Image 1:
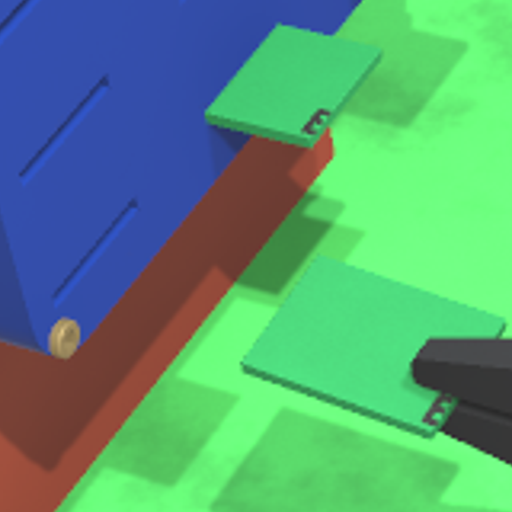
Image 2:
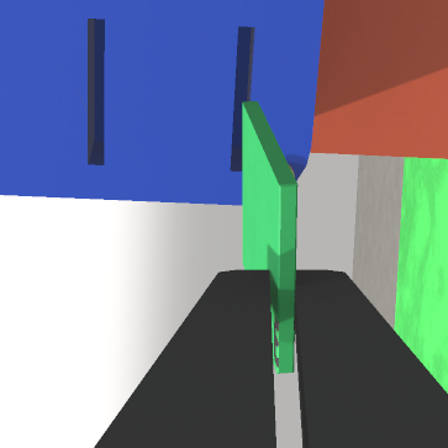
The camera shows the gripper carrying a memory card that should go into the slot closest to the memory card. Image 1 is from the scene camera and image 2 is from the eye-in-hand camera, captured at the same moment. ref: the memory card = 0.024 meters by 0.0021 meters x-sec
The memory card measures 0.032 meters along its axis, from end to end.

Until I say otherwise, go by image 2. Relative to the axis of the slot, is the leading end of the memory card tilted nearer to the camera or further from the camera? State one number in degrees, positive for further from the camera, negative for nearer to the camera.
-1
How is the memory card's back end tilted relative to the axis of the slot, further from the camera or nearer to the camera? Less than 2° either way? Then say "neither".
neither
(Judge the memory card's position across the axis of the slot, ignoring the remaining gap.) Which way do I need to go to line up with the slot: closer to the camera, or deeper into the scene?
Closer to the camera.
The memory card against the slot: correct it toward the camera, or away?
toward the camera
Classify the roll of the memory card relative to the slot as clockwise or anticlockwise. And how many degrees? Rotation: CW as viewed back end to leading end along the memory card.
anticlockwise, 4°
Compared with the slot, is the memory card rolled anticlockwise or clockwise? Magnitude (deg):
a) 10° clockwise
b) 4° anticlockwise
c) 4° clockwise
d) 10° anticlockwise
b
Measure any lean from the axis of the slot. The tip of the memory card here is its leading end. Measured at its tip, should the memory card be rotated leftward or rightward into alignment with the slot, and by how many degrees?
Rightward, 5°
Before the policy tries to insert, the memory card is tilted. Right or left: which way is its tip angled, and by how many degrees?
Left, 5 degrees
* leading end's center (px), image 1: (279, 312)
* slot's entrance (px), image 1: (96, 251)
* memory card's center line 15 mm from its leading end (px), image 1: (367, 343)
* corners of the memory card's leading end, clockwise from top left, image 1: (317, 253), (318, 263), (241, 372), (239, 362)
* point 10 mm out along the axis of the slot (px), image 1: (150, 266)
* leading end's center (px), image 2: (249, 184)
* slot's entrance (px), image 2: (242, 101)
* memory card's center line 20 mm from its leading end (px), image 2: (271, 241)
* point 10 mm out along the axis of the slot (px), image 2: (244, 119)
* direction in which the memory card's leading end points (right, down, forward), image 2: [-0.14, -0.44, 0.89]
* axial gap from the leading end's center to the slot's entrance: 34.1 mm
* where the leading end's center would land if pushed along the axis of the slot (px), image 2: (242, 112)
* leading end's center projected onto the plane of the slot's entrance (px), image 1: (89, 260)
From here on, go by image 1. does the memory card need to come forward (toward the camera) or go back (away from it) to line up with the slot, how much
back, 1.3 mm
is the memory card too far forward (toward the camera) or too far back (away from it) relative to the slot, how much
too far forward, 1.3 mm
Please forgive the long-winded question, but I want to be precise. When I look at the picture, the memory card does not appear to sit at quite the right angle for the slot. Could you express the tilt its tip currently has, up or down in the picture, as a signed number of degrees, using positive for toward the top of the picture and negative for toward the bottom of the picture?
+4°
